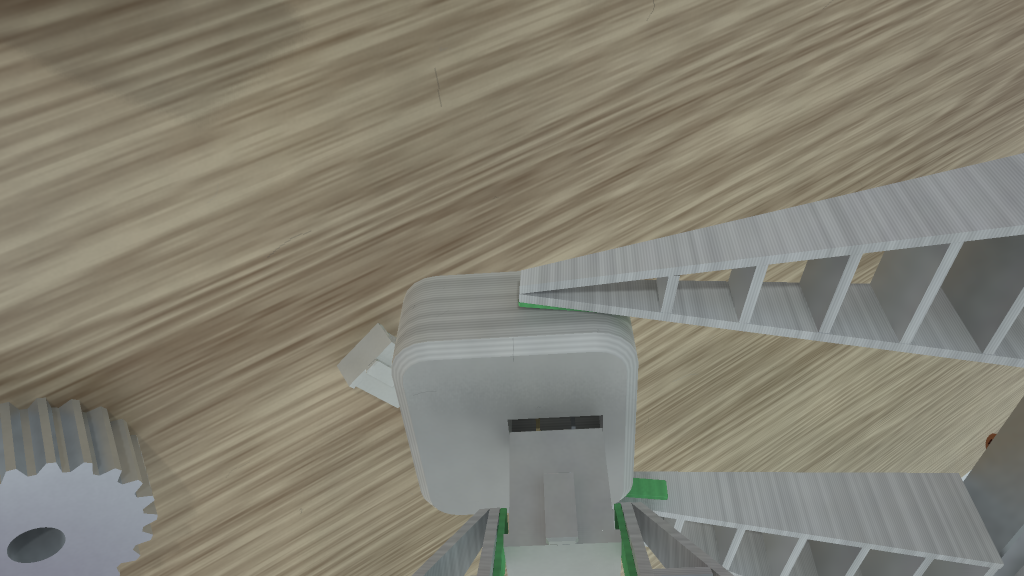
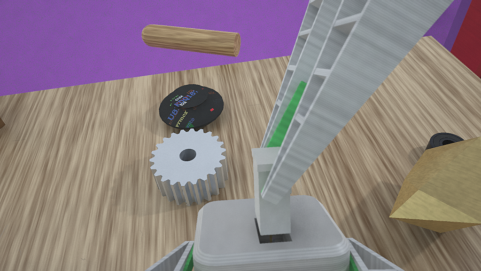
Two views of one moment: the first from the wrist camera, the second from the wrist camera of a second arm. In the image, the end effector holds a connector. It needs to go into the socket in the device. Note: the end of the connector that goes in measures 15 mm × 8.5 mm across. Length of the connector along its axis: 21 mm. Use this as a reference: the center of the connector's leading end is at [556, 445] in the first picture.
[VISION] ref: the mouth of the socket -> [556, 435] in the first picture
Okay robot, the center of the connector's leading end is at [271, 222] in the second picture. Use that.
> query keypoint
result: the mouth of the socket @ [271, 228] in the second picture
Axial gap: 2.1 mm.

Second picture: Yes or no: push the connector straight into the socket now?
Yes. It's lined up and straight, so slide it straight in.
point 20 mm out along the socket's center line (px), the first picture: [562, 542]
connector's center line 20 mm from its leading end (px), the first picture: [562, 555]
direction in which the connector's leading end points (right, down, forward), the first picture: [0.00, -0.63, 0.78]
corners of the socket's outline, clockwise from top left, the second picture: [254, 218], [282, 216], [292, 241], [259, 243]
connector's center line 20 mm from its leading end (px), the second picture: [269, 158]
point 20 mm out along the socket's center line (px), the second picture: [270, 165]
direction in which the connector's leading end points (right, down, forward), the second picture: [0.05, 0.97, 0.22]
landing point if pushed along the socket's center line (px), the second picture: [271, 228]
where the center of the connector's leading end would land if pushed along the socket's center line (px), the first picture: [556, 435]
